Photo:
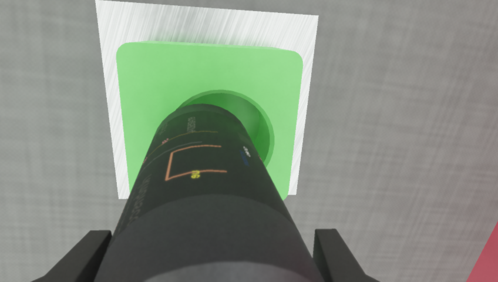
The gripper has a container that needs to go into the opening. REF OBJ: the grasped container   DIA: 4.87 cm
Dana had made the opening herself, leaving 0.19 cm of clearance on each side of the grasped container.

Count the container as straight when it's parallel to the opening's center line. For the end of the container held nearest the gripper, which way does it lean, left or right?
right
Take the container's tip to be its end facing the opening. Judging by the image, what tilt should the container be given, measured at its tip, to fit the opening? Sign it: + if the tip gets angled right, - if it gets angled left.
2°
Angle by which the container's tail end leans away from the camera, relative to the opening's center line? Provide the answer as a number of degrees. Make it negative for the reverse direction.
0
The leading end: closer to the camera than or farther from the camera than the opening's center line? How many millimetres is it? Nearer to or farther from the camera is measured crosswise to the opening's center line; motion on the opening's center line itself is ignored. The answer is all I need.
Farther, 2 mm
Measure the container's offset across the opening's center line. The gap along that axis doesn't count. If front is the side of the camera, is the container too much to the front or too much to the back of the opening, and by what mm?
Too much to the back, 2 mm.
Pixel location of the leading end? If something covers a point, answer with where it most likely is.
(202, 149)
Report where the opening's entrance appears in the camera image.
(220, 144)
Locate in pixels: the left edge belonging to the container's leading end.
(156, 151)
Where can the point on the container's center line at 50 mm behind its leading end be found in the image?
(205, 203)
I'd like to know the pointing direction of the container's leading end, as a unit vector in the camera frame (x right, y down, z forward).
[-0.17, -0.35, 0.92]
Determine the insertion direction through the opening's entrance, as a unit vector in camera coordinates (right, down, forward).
[-0.13, -0.35, 0.93]
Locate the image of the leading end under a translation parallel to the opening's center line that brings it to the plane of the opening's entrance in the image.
(202, 148)
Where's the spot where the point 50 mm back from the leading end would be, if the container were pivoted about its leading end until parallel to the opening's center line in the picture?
(199, 203)
